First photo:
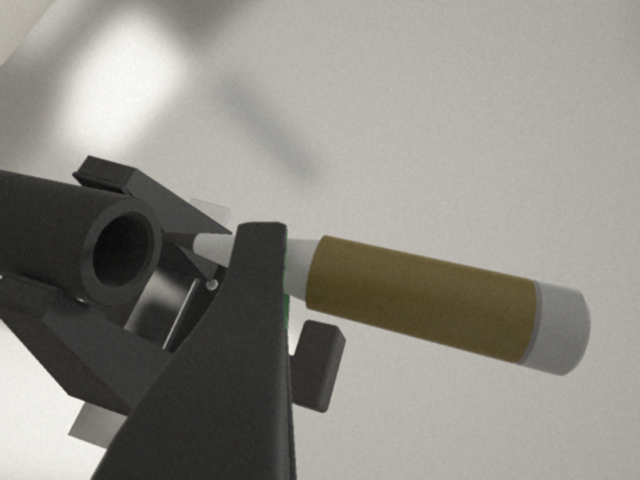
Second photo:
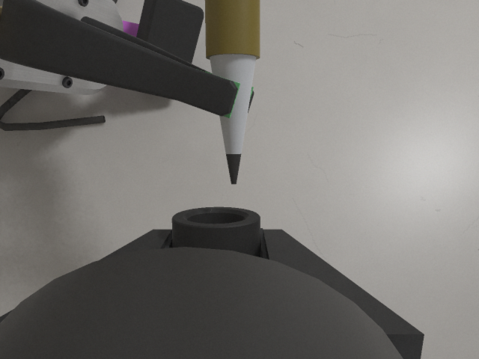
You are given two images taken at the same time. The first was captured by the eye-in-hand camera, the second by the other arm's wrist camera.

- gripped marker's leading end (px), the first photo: (163, 235)
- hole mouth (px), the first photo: (126, 252)
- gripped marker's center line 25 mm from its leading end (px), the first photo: (251, 256)
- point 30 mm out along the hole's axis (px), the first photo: (226, 277)
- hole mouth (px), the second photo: (216, 215)
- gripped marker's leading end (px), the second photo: (233, 184)
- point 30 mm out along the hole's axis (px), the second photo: (215, 126)
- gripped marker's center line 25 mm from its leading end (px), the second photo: (233, 110)
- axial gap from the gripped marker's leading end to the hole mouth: 10.4 mm
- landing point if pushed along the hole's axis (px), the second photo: (233, 213)
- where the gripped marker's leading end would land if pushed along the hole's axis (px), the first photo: (130, 227)
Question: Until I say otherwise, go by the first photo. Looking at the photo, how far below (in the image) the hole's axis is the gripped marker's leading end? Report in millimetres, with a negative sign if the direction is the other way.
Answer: -6.7
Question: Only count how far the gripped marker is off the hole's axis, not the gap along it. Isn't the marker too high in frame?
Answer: Yes
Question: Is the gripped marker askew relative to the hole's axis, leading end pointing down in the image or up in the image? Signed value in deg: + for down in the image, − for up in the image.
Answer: 0
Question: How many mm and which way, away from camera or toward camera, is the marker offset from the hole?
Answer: 1.2 mm toward the camera.
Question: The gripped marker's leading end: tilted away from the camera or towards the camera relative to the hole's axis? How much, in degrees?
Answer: 1° towards
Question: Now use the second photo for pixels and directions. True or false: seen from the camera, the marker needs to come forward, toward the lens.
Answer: True
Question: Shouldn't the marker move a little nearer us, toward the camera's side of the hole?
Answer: Yes
